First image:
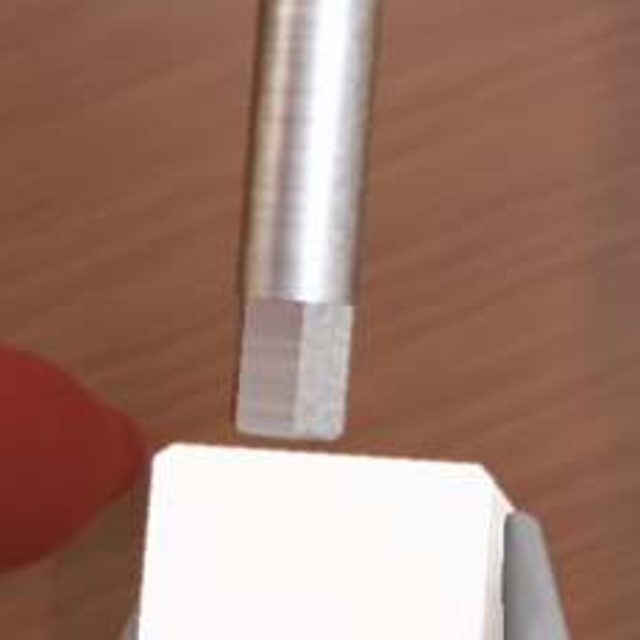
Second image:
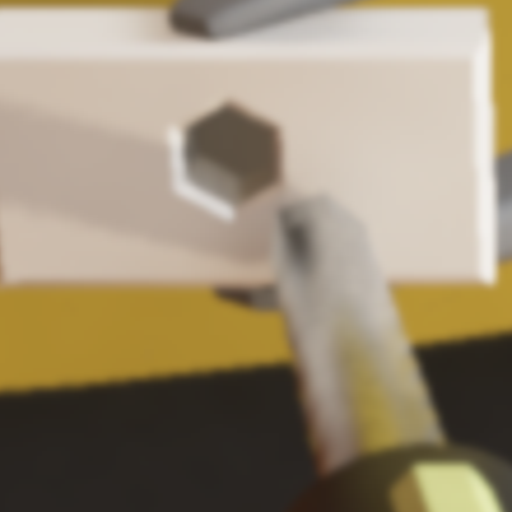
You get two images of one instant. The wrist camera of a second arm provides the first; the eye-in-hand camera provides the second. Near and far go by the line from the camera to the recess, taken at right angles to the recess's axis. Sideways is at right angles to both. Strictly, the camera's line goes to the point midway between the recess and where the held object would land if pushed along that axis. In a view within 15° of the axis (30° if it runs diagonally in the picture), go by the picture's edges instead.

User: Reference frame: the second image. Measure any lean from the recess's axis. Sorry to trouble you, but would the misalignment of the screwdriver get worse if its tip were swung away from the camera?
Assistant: Yes
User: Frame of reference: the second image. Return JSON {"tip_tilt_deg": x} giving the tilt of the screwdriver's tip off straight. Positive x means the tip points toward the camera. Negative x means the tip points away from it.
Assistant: {"tip_tilt_deg": -4}
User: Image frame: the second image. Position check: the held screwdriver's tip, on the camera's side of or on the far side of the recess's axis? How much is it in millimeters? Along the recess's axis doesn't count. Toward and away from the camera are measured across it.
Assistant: far side, 3.6 mm
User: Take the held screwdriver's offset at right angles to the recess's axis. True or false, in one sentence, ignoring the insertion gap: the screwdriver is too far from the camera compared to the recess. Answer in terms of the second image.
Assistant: True, it is too far from the camera.
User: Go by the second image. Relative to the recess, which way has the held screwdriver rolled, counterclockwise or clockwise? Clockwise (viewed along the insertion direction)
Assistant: clockwise
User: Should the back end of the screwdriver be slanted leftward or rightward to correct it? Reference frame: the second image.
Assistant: It should be slanted leftward.
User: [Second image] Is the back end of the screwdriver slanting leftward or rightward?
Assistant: It slants rightward.
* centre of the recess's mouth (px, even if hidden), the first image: (383, 478)
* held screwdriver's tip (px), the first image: (284, 433)
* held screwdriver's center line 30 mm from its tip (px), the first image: (318, 30)
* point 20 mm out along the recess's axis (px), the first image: (402, 232)
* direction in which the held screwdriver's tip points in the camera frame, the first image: [-0.09, 0.99, 0.07]
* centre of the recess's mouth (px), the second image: (228, 158)
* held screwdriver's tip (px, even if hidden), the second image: (316, 239)
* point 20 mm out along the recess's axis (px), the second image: (204, 222)
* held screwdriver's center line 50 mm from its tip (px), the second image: (368, 415)
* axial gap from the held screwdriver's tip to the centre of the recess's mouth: 2.4 mm
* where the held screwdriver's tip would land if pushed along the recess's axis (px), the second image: (318, 231)
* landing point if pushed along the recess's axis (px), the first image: (282, 466)
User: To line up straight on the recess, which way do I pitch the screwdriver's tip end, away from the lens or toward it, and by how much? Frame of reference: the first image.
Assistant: Toward the lens, 9°
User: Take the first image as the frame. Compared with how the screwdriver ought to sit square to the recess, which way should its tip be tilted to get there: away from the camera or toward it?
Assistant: Toward it
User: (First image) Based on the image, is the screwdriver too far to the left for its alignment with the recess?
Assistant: Yes
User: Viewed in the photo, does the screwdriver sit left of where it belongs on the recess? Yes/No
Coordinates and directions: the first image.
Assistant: Yes
